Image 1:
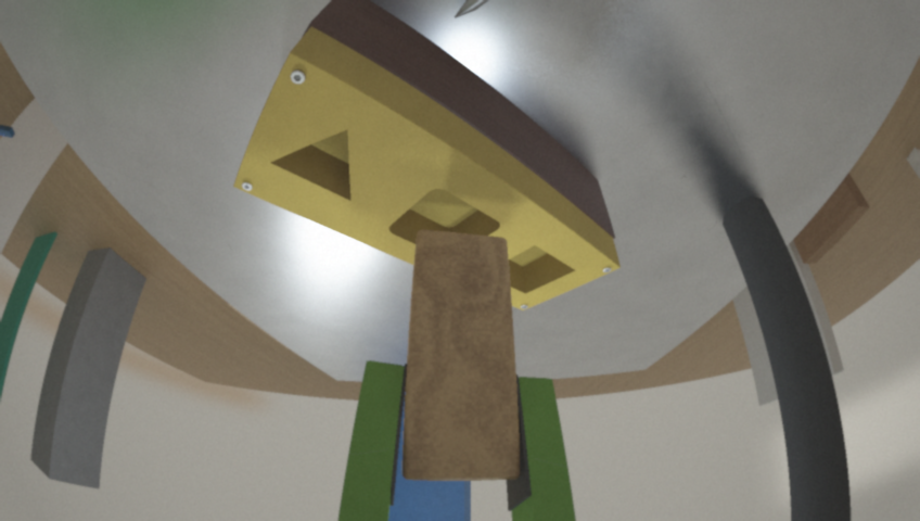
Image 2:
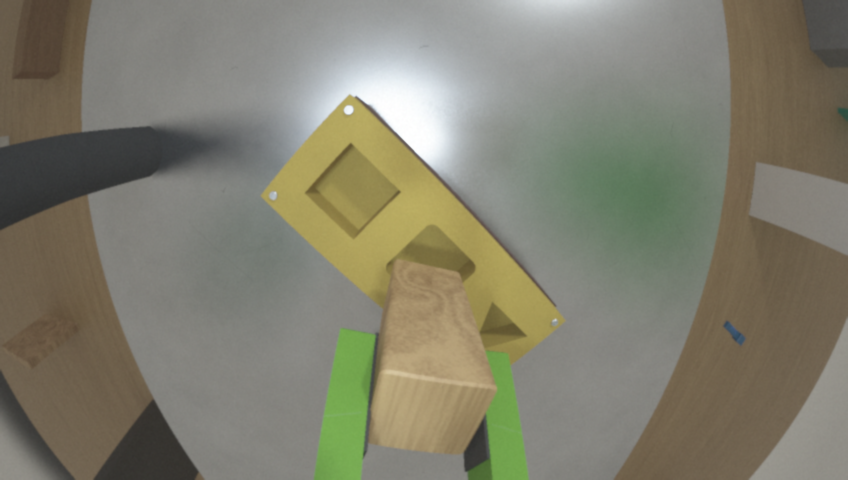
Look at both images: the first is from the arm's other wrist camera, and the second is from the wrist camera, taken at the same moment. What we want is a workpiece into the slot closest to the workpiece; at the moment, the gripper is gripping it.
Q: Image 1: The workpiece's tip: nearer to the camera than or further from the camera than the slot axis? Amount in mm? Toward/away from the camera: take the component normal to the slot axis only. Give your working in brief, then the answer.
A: Image 1: tip at x=456, y=256, slot at x=443, y=227
Image 2: tip at x=420, y=294, slot at x=431, y=268
Let g be the gap along the axis, d the offset away from image 1's camera, and s the offset to the right in image 1
s ≈ 5.0 mm
In image 1 it looks 10.1 mm out along the axis: 0.8 g + 0.61 d - 0.01 s = 10.1
In image 2 it looks 11.1 mm out along the axis: 0.38 g - 0.89 d - 0.23 s = 11.1
Solving: g = 17.5 mm, d = -6.3 mm
Final answer: 6.3 mm nearer

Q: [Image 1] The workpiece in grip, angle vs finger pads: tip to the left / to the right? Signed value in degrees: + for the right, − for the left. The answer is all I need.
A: -3

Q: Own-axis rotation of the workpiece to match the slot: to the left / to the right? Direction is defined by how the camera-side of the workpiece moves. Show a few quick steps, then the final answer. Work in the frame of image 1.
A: Across its tip, its midline runs from x=416, y=253 to x=495, y=260
Matched to the slot, that would run from x=424, y=241 to x=485, y=270
So it's rolled about 32° to the left
Final answer: right

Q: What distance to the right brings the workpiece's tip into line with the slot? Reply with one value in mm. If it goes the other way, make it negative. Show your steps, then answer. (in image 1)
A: Tip at x=456, y=256, slot at x=443, y=227
Gap along the axis ≈ 17.5 mm
Pushed straight in, it lands at x=457, y=218
Its miss has a component of 13.0 px to the right
Scale that way ≈ 2.58 px/mm
Offset = 13.0 / 2.58 = 5.0 mm
Final answer: -5.0
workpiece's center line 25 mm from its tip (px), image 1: x=456, y=322
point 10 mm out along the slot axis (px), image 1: x=443, y=248
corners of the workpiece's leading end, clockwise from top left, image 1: x=419, y=229, x=505, y=237, x=486, y=278, x=414, y=273
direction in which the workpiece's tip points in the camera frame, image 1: [0.00, -0.85, 0.53]
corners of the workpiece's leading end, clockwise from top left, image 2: x=396, y=259, x=459, y=273, x=442, y=326, x=383, y=314
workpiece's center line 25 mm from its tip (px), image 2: x=421, y=324
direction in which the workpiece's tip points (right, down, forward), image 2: [-0.03, -0.30, 0.95]
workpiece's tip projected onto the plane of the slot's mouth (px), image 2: x=419, y=278

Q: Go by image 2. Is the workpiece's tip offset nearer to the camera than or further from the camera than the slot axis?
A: further

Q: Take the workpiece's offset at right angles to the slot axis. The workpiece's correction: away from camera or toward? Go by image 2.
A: Toward the camera.
